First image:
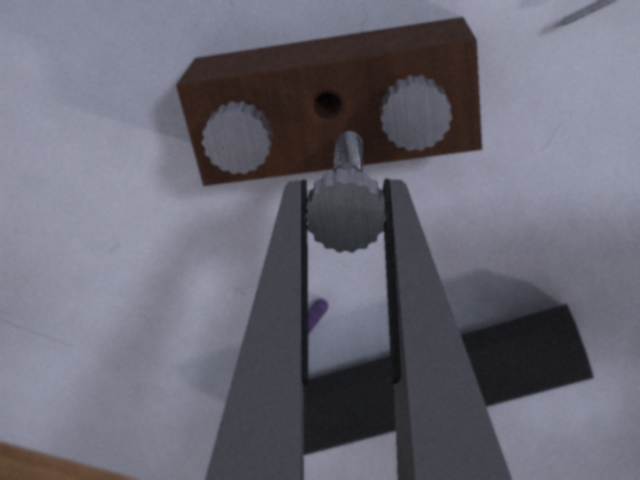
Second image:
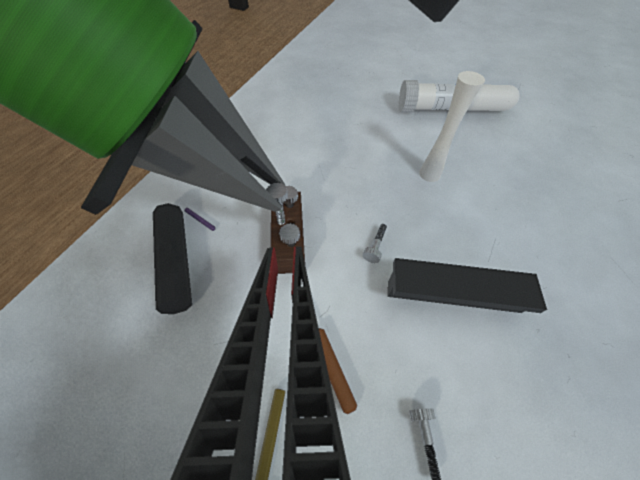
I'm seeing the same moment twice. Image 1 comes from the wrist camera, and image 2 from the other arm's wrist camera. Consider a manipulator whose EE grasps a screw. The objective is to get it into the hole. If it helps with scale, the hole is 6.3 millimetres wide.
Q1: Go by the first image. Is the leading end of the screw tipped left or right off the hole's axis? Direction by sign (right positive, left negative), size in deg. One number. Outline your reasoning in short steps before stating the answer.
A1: Leading end at x=348, y=143
30 mm back along its center line: x=346, y=206
If it were straight, that would be at x=347, y=206
The difference has a component of 1.6 px left
At about 5.5 px/mm, that's 1.6 / 5.5 = 0.3 mm
Its rear end leans asin(0.3 / 30) = 1° that way, so its leading end points right
Answer: 1

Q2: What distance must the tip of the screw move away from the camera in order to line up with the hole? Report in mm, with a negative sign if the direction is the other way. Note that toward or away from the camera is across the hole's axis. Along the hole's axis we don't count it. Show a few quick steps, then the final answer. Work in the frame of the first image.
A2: The first image: leading end at x=348, y=143, hole at x=327, y=107
The second image: leading end at x=281, y=221, hole at x=290, y=222
Let g be the gap along the axis, d the offset away from the first image's camera, and s the offset to the right in the first image
s ≈ 5.3 mm
In the first image it looks 7.3 mm out along the axis: 0.33 g + 0.94 d - 0.05 s = 7.3
In the second image it looks 1.4 mm out along the axis: 0.6 g + 0.22 d - 0.77 s = 1.4
Solving: g = 7.1 mm, d = 5.6 mm
Answer: -5.6

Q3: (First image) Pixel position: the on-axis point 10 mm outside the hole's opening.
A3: x=325, y=123

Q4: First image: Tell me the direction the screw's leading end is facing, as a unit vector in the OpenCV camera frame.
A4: [0.05, -0.50, 0.86]

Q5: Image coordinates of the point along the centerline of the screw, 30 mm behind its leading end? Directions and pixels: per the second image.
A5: x=277, y=195

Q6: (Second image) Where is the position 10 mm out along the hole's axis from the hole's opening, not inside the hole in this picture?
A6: x=289, y=214

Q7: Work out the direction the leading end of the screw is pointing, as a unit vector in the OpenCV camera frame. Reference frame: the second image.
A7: [-0.01, 0.55, 0.83]

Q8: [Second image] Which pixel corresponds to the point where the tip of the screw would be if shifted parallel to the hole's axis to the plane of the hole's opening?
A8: x=282, y=227

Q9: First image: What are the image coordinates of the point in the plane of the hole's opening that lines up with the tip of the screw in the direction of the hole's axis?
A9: x=349, y=131
